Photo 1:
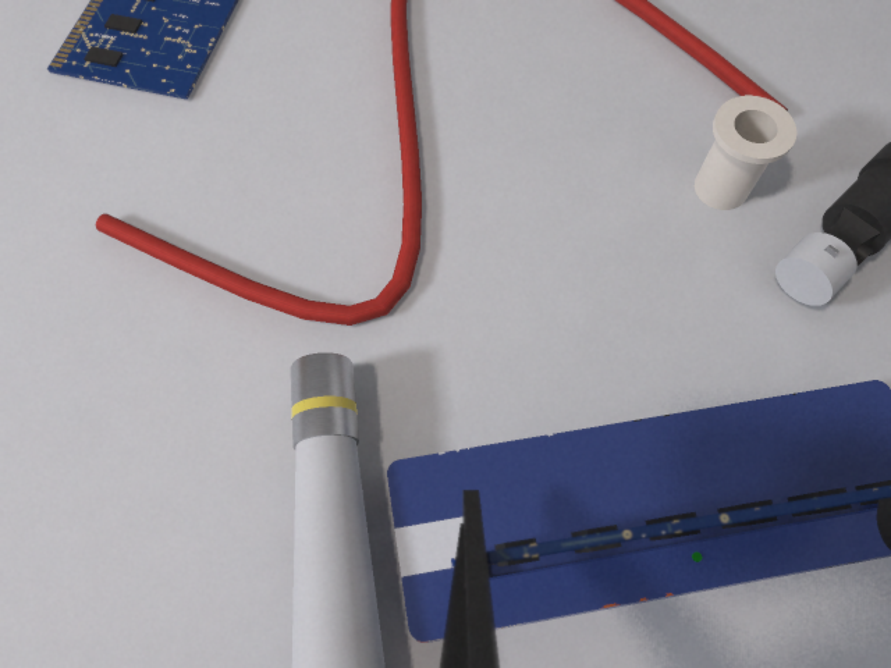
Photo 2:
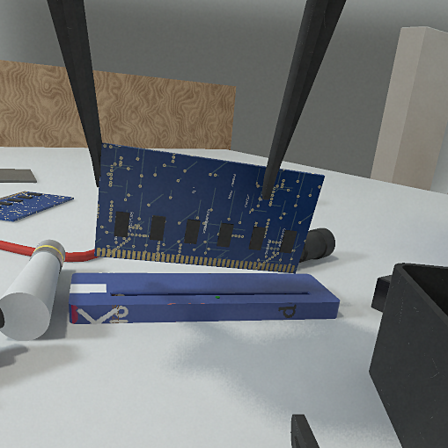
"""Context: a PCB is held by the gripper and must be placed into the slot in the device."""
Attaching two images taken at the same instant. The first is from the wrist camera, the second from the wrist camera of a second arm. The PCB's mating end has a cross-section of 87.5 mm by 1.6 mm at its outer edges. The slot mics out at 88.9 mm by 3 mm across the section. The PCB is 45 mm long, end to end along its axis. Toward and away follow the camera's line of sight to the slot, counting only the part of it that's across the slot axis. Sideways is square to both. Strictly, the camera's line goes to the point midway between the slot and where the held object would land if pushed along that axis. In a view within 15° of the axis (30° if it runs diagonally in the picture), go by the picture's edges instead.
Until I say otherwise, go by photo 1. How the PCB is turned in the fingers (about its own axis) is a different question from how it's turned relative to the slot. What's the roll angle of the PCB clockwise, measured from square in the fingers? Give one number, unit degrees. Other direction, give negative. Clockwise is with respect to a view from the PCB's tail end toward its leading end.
-9
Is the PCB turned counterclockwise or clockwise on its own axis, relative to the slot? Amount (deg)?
0°
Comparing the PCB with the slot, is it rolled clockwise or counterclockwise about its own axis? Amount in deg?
0°
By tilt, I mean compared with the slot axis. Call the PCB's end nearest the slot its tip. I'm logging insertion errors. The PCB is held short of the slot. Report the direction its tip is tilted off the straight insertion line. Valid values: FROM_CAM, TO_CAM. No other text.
TO_CAM
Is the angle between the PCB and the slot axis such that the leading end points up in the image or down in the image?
Up
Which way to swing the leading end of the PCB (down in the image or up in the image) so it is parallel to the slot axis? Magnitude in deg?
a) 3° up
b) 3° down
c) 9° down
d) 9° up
c
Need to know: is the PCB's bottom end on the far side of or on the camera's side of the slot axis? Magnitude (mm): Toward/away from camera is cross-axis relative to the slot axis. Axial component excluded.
Camera's side, 7.0 mm
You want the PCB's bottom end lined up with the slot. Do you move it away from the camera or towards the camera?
Away
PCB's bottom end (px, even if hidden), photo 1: [671, 526]
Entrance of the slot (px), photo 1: [689, 533]
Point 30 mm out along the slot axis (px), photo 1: [741, 503]
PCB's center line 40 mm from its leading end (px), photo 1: [781, 509]
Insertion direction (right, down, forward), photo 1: [0.00, 0.42, 0.91]
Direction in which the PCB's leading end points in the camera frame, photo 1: [-0.10, 0.31, 0.95]
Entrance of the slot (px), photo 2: [215, 293]
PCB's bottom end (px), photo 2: [200, 264]
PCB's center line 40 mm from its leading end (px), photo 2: [217, 171]
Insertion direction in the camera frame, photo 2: [-0.08, 0.91, 0.40]
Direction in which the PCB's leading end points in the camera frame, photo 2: [-0.19, 0.85, 0.50]
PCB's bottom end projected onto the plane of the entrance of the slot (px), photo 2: [198, 293]
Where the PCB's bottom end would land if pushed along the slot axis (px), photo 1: [654, 538]
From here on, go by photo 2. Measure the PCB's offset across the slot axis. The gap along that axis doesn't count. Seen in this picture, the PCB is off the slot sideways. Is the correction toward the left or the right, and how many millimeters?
Toward the right, 7.5 mm
